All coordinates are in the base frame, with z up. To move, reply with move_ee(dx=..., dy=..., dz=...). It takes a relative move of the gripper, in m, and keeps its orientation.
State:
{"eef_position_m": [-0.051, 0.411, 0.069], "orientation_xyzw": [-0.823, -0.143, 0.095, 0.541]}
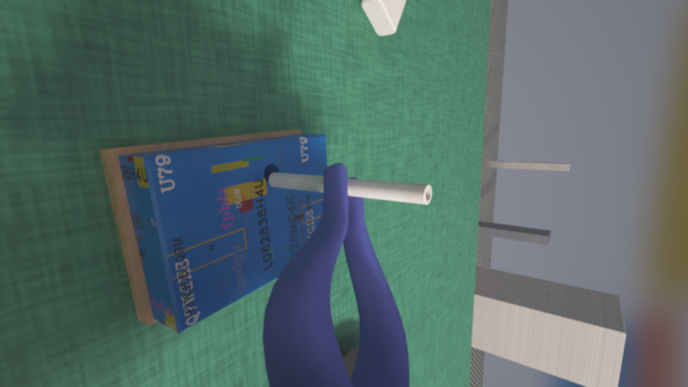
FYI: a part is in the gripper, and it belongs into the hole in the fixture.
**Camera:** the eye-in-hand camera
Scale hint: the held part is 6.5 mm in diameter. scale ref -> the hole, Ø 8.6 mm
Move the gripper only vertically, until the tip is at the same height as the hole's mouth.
move_ee(dx=0.000, dy=0.000, dz=-0.005)
